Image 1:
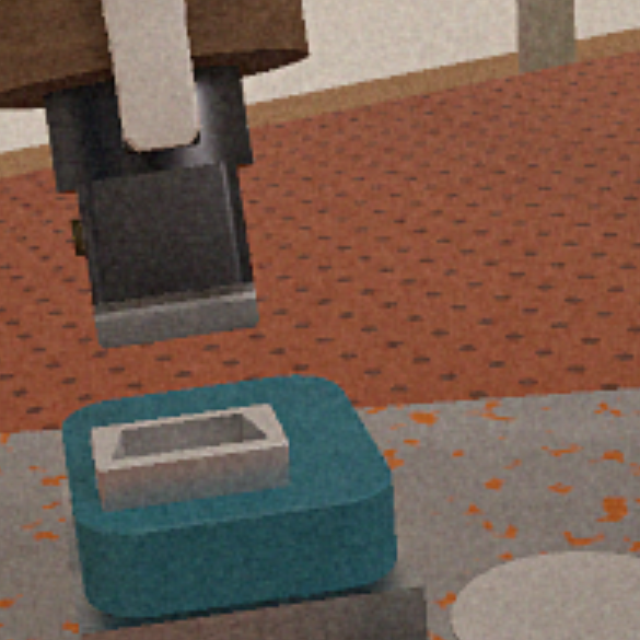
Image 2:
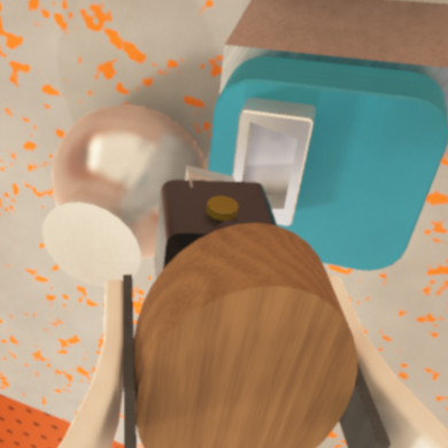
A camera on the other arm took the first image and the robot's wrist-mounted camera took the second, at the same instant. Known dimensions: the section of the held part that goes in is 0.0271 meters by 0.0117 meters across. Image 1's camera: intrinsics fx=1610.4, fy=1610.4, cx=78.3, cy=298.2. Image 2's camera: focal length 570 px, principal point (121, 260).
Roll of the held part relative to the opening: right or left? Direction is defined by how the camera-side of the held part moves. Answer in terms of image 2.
Right

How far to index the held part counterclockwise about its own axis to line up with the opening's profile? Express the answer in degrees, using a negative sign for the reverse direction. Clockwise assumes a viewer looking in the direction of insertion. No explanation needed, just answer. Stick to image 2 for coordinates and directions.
+3.4

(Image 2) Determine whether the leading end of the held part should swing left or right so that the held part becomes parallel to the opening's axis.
Right

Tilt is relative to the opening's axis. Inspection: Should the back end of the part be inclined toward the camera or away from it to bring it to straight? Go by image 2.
The back end should be inclined 4.4° away from the camera.
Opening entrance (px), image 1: (186, 435)
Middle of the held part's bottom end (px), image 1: (178, 338)
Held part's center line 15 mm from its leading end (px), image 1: (166, 250)
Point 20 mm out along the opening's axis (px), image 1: (174, 332)
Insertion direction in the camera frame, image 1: [0.12, 0.94, 0.32]
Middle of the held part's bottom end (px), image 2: (203, 209)
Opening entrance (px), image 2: (266, 172)
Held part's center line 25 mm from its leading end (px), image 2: (216, 275)
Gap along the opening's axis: 23.4 mm
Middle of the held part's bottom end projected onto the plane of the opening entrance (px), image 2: (223, 163)
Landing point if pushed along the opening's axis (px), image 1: (192, 463)
